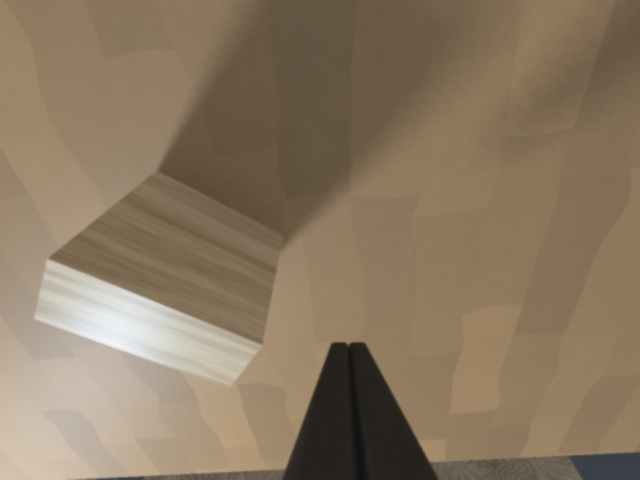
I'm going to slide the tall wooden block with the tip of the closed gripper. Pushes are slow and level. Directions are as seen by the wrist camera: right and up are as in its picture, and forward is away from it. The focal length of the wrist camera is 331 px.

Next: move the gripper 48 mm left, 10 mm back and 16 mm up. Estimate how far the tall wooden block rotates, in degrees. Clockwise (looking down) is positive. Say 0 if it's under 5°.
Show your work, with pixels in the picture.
The push goes from (347, 352) to (210, 314).
In the picture, it goes mostly left.
The center of mass is at (189, 267). Projected to the push's height, it's at (168, 301).
The push's line passes through the center of mass.
Pushing left, through the center of mass, slides it with almost no turn.
Answer: 0
